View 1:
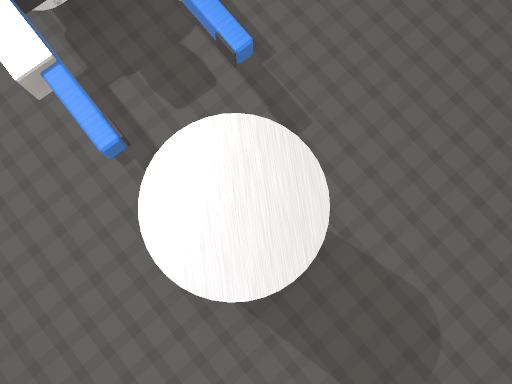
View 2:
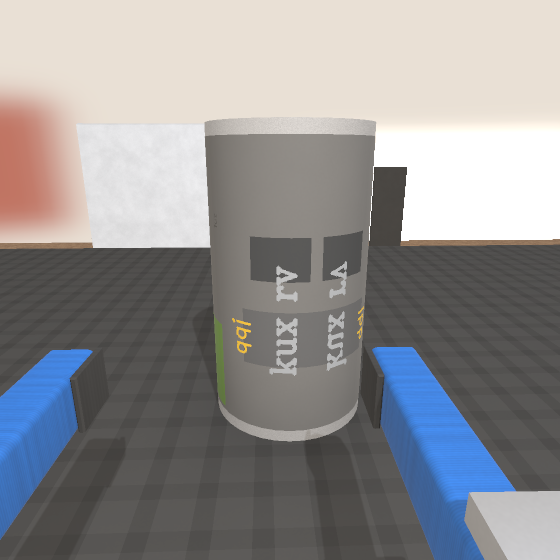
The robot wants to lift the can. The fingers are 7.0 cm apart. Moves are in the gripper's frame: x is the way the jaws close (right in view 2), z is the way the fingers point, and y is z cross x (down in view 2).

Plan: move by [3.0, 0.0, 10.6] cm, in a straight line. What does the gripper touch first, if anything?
The can

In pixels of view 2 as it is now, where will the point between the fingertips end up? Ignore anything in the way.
[309, 266]

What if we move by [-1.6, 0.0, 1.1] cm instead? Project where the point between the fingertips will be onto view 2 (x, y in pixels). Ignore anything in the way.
[186, 352]

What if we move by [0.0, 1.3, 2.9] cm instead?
[243, 361]

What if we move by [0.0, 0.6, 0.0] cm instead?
[235, 388]

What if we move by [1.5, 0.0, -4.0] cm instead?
[297, 482]
